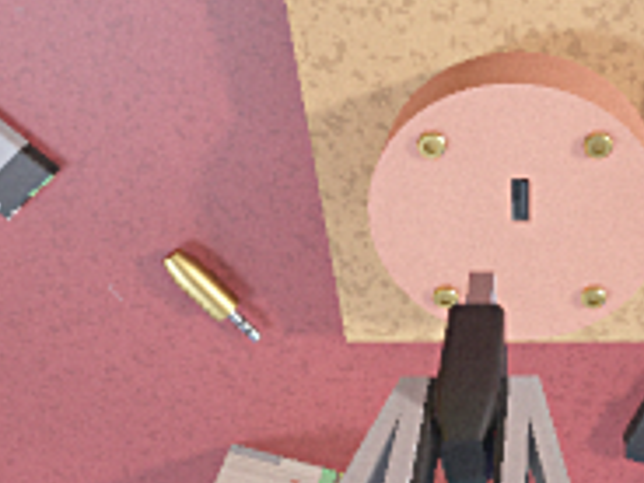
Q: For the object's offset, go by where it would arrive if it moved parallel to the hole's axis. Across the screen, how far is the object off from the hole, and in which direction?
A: 5.6 mm to the left
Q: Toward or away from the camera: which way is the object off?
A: Toward the camera
